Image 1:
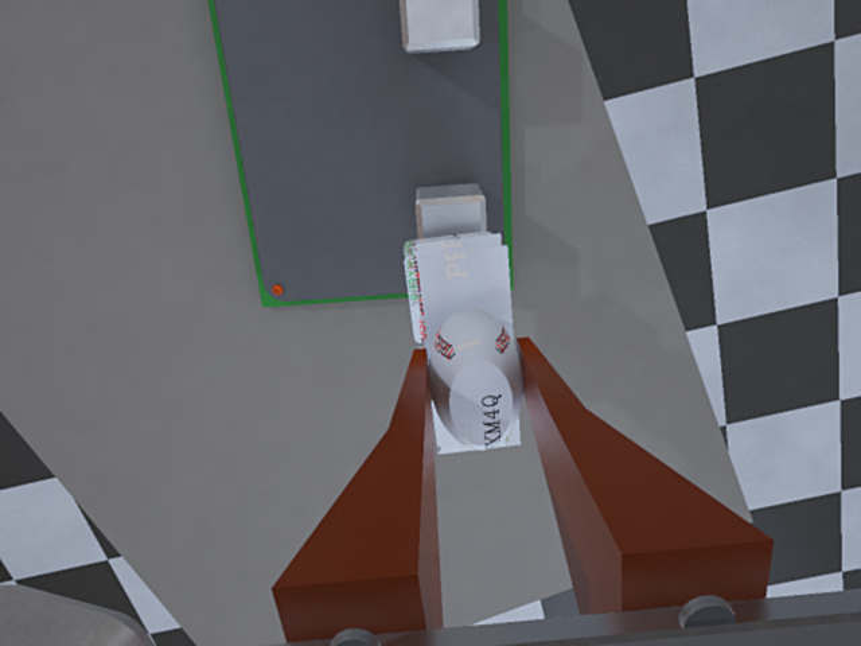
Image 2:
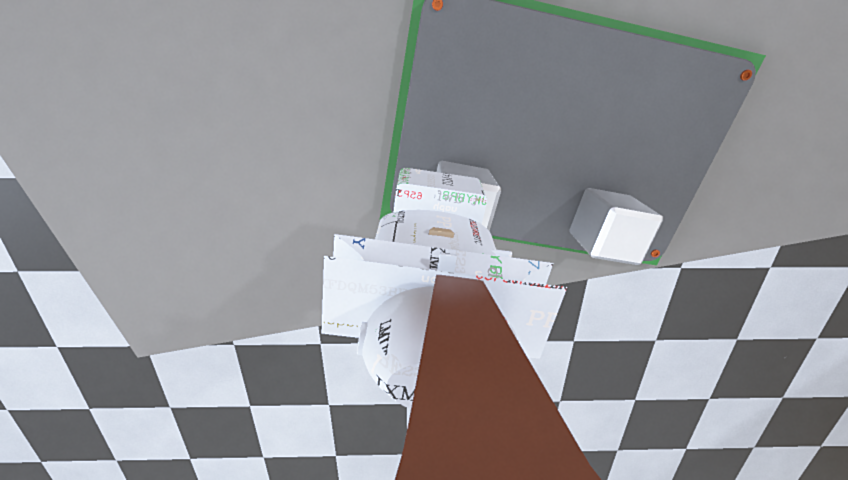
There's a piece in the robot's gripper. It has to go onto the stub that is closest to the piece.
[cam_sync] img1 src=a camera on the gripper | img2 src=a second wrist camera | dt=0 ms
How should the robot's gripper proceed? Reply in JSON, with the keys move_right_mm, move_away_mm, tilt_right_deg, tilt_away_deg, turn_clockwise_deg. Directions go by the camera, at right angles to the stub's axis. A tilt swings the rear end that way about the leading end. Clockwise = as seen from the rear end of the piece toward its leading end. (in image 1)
{"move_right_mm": 2.3, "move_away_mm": -13.1, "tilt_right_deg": -2, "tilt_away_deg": -2, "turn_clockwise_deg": 3}
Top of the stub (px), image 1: (452, 233)
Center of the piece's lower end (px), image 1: (452, 277)
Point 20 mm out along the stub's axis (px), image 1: (455, 248)
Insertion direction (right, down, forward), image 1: [-0.01, -0.36, 0.93]
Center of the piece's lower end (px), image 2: (434, 210)
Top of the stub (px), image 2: (466, 211)
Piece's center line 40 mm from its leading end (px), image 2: (437, 266)
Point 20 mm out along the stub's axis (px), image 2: (473, 232)
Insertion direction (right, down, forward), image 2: [-0.03, -0.44, 0.90]
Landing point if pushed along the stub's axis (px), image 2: (433, 203)
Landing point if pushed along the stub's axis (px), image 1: (451, 271)
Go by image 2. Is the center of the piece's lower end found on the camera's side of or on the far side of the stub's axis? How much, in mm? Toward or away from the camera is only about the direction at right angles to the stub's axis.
Camera's side, 7 mm
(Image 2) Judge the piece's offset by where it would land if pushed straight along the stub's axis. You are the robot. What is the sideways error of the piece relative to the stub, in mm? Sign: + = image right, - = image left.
-12 mm
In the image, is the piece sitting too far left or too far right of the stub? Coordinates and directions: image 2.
Left
